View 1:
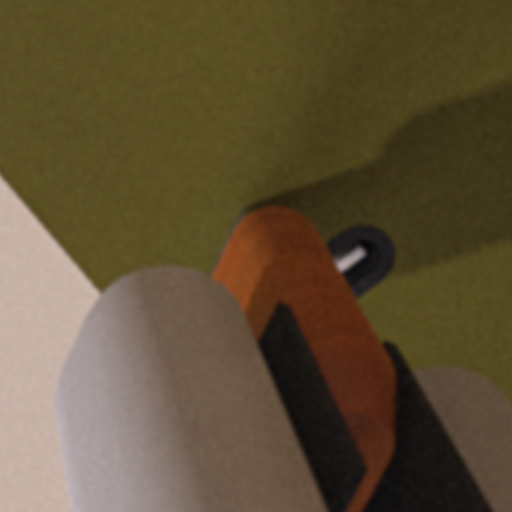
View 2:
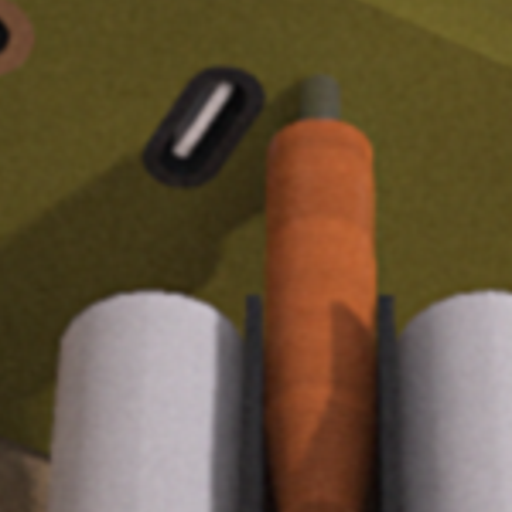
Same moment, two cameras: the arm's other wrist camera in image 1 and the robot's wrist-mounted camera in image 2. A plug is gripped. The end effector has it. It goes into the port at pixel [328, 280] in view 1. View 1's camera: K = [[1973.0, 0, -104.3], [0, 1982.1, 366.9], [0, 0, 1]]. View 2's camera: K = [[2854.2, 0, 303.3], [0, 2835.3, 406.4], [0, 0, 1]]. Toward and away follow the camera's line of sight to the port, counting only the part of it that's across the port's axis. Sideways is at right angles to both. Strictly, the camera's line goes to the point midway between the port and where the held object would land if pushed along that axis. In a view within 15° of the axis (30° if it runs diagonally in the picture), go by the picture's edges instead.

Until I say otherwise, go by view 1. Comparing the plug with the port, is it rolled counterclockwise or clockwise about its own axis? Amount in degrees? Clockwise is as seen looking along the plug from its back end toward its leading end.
Counterclockwise, 29°
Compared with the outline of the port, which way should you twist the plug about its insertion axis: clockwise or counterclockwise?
Twist it clockwise.
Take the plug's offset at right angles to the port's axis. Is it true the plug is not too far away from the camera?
Yes
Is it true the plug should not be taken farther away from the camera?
No
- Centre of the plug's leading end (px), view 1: (235,254)
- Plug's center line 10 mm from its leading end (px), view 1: (258,305)
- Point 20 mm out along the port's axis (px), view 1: (389,392)
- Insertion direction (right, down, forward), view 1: [0.00, -0.41, 0.91]
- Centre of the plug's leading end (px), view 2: (319,122)
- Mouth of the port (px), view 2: (203,128)
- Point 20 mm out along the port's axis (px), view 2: (193,346)
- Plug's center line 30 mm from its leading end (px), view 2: (319,465)
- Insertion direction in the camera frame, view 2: [0.00, -0.72, 0.70]
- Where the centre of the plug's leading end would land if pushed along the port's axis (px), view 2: (319,121)
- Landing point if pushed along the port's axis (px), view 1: (235,254)
